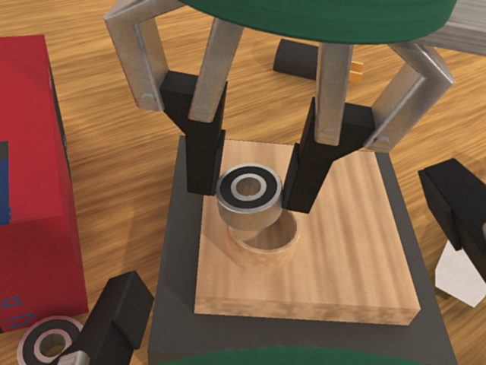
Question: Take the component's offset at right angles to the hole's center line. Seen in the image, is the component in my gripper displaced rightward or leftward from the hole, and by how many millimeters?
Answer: Leftward, 5.8 mm
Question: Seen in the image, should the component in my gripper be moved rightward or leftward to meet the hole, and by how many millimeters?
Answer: Rightward, 5.8 mm
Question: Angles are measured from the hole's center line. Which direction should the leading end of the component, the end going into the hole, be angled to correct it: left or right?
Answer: left
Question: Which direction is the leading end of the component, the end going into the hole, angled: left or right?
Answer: right
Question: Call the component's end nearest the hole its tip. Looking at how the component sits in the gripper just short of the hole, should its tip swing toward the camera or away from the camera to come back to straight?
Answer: Its tip should swing 3.6° toward the camera.
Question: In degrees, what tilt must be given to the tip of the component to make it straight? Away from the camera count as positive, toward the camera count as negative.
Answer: -3.6°
